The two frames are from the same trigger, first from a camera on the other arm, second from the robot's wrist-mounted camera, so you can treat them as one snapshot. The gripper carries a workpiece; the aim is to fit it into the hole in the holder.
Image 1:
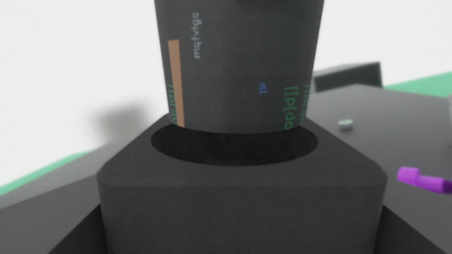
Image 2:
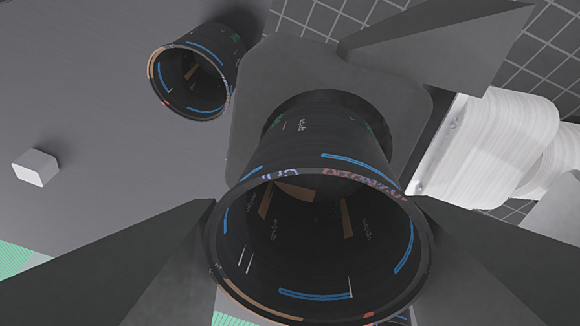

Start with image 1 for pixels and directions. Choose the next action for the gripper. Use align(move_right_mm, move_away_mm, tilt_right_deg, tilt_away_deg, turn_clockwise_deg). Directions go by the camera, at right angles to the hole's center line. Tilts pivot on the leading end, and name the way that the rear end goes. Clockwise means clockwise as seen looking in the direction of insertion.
align(-0.9, -2.5, 0, 0, 0)
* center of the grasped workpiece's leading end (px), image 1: x=236, y=114
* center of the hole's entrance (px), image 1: x=233, y=132
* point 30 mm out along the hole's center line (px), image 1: x=234, y=34
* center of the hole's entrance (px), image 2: x=324, y=153
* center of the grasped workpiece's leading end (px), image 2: x=318, y=157
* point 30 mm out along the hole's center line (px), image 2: x=323, y=200
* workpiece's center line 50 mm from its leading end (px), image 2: x=314, y=263
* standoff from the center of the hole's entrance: 5.5 mm
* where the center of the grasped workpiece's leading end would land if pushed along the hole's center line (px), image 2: x=318, y=150
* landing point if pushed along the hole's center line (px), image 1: x=236, y=130
